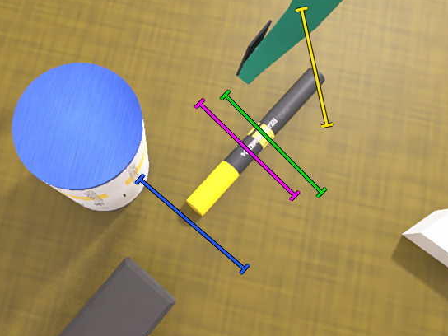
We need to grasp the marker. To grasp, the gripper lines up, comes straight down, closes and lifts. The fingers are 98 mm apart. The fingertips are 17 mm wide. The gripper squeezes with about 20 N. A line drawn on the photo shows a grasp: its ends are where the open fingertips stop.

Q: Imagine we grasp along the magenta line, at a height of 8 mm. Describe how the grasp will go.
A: It's held firmly, and lifts cleanly.
